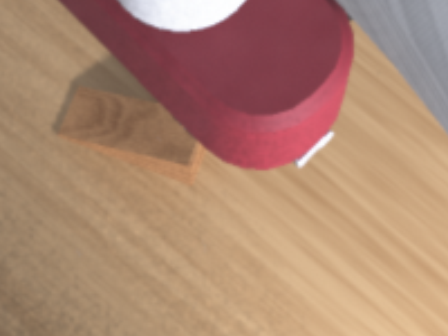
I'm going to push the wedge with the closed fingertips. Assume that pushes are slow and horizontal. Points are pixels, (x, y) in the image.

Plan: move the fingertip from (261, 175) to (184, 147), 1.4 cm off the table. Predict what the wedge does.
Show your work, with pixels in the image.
In the image, it goes mostly left.
The center of mass is at (152, 136).
The push's line passes through the center of mass.
Pushing left, through the center of mass, slides it with almost no turn.
Answer: It slides along with almost no turn.
